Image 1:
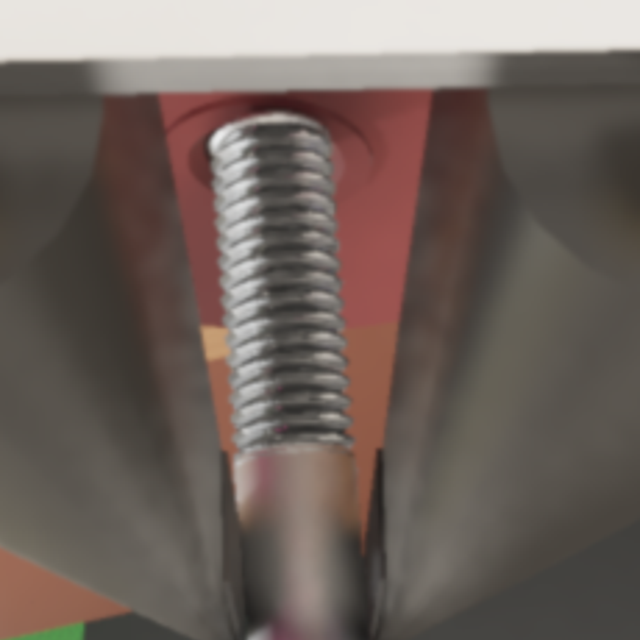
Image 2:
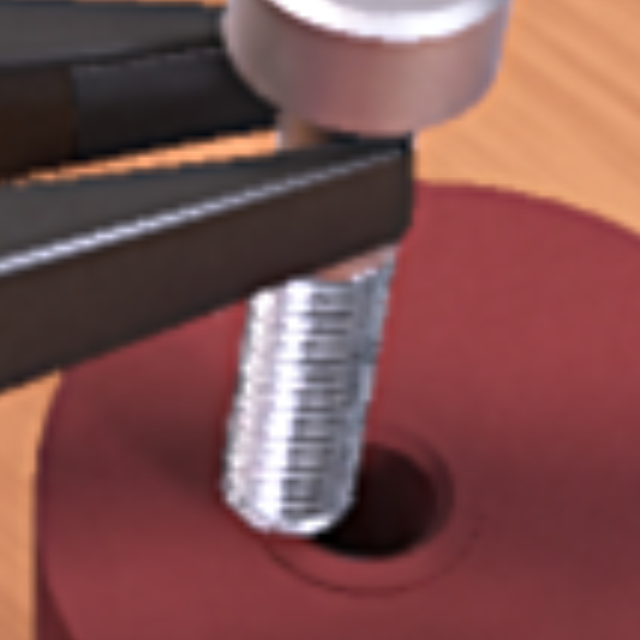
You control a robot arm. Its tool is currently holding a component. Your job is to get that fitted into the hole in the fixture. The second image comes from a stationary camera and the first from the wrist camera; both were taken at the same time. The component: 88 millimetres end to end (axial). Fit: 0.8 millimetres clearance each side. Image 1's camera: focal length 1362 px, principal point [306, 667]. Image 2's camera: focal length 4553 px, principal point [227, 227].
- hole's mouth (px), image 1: [266, 165]
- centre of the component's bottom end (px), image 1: [270, 137]
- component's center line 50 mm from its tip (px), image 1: [299, 518]
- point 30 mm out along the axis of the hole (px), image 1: [259, 373]
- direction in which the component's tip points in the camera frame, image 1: [-0.08, -0.99, 0.07]
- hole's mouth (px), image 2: [365, 490]
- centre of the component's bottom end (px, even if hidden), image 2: [286, 487]
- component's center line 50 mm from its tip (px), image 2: [337, 186]
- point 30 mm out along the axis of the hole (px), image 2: [379, 337]
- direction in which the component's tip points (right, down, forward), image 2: [-0.11, 0.72, 0.69]
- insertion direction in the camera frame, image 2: [-0.03, 0.64, 0.77]
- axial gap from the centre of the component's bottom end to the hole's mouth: 1.7 mm
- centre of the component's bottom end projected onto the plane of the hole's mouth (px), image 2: [285, 495]
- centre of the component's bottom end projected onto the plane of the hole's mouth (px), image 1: [271, 125]
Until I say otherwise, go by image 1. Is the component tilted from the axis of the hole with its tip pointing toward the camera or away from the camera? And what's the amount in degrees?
toward, 5.4°
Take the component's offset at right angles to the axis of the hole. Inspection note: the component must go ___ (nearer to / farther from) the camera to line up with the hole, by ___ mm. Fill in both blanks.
Farther from, 9.7 mm
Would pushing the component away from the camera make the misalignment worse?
No
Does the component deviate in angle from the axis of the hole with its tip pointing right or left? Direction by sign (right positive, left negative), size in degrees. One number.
-5.9
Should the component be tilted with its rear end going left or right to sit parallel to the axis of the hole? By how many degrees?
left, 5.9°
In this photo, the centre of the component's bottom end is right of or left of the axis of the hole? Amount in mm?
right, 0.5 mm
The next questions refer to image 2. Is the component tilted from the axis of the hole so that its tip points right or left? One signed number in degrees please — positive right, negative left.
-3.9
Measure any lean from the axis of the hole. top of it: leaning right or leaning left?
right
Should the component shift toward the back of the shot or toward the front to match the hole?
Toward the back
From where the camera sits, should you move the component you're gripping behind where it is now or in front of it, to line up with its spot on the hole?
Behind
